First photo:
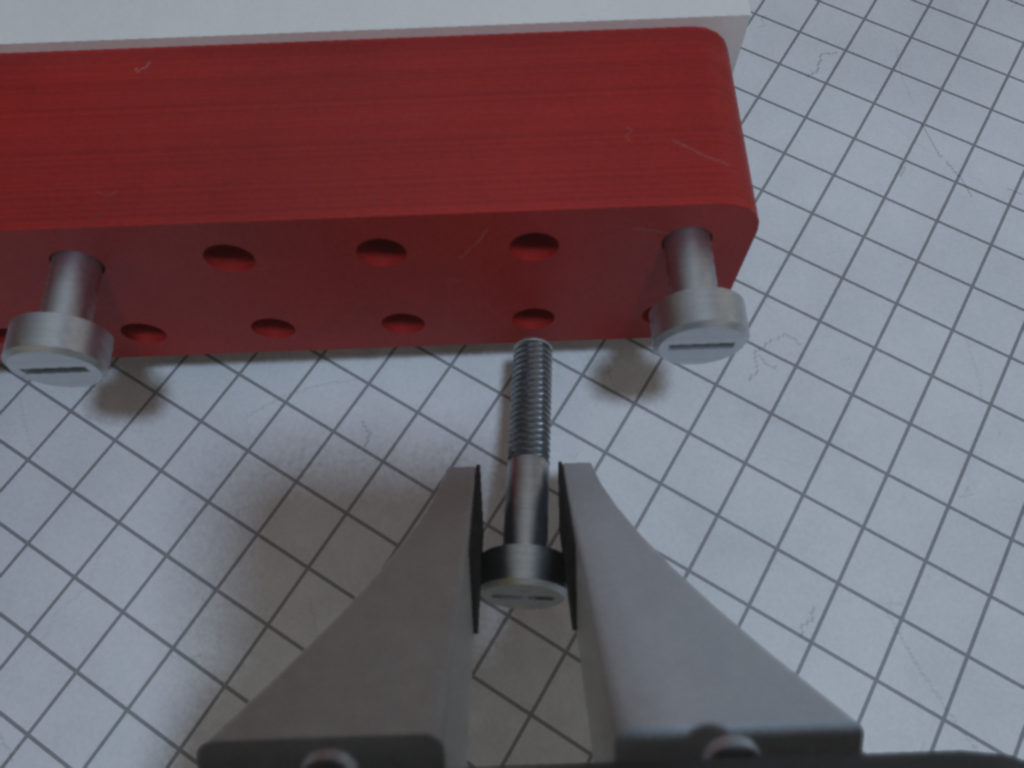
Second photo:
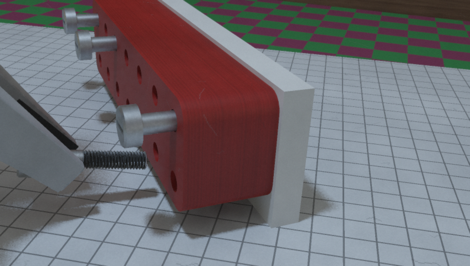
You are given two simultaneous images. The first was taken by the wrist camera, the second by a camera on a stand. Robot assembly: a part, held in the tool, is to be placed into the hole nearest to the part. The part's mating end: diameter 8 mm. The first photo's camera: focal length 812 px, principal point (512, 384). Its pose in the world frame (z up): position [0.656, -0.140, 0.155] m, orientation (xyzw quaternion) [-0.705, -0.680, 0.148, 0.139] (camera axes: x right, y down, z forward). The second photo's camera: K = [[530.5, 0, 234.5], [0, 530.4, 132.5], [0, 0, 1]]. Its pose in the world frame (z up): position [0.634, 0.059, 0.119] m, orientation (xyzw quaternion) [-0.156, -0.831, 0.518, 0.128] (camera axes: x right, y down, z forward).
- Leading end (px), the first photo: (533, 347)
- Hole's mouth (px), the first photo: (533, 318)
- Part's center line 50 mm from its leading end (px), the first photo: (523, 594)
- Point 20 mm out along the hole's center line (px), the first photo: (537, 413)
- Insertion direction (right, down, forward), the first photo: [-0.03, -0.92, 0.40]
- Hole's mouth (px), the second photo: (155, 151)
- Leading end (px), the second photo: (145, 160)
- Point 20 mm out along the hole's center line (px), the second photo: (108, 158)
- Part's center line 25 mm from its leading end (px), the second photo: (84, 159)
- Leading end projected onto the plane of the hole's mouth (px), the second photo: (155, 158)
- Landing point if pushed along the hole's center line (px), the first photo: (532, 327)

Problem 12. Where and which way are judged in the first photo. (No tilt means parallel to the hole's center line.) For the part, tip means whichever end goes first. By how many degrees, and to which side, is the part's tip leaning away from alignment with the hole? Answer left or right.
4 degrees, right

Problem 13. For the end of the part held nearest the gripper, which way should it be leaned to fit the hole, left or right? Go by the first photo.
right

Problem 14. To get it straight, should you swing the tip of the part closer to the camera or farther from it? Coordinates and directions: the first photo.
closer

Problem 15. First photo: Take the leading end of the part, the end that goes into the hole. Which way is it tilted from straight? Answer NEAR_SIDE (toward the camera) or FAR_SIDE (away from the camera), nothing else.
FAR_SIDE

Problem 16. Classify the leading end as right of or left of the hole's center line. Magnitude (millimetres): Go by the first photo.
Left, 0.3 mm

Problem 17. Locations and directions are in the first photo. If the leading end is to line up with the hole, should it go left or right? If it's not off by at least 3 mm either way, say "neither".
neither

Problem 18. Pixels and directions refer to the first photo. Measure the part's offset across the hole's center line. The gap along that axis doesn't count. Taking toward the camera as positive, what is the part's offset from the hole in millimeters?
-3.6 mm

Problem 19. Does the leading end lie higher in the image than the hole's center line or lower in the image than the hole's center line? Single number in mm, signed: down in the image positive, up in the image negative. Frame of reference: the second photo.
3.0

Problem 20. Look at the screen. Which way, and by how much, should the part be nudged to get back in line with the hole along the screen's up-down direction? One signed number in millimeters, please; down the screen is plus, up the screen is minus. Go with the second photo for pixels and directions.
-3.0 mm

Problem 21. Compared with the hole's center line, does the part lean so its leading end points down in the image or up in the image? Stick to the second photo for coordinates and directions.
Down

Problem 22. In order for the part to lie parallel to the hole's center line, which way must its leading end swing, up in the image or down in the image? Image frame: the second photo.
Up
